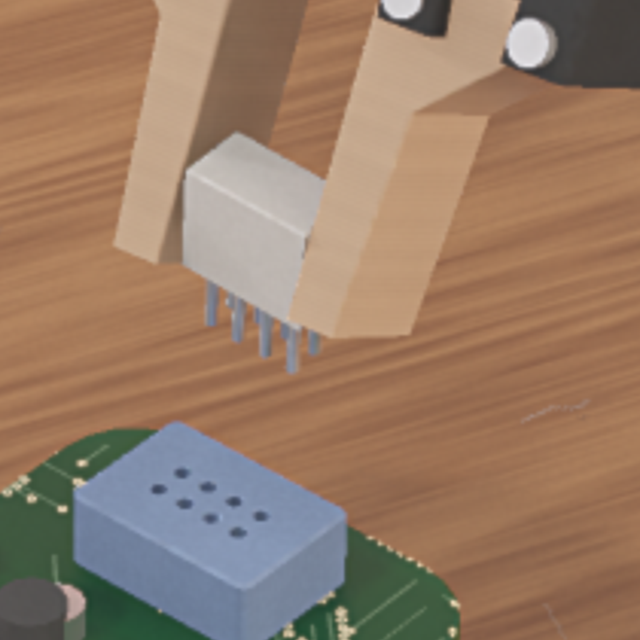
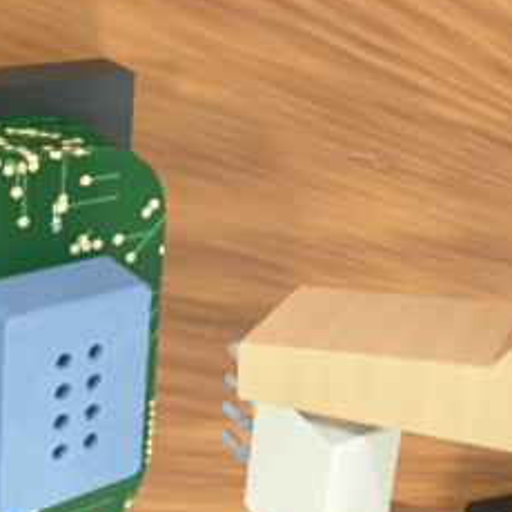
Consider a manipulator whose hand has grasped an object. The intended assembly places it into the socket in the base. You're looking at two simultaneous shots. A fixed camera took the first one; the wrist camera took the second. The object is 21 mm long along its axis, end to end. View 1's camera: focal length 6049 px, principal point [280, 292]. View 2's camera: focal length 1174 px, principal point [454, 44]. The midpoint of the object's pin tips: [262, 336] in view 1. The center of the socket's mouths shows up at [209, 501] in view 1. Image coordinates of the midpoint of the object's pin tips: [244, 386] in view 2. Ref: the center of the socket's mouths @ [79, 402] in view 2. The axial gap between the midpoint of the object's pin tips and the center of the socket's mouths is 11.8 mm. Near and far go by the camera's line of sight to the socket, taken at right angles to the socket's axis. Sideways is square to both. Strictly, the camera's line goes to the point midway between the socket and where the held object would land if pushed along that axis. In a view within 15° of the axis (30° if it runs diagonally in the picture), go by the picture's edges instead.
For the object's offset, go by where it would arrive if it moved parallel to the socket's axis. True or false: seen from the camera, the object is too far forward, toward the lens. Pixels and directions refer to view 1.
False

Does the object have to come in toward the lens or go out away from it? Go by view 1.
in

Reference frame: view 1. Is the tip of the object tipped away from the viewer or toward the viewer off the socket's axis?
Away

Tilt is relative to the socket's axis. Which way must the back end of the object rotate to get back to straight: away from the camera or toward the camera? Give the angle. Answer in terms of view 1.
Away from the camera, 5°

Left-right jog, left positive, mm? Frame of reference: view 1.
5 mm

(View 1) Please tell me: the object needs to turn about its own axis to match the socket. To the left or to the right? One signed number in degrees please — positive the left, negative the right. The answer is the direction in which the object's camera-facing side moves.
2
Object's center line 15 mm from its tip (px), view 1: [268, 225]
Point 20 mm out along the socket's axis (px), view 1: [210, 342]
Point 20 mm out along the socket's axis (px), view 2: [182, 496]
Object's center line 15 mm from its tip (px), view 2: [325, 467]
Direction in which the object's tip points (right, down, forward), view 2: [-0.65, -0.32, 0.69]
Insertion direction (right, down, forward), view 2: [-0.70, -0.24, 0.67]
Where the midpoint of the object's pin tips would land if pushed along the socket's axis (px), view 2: [183, 340]
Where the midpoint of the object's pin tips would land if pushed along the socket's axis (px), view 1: [261, 428]
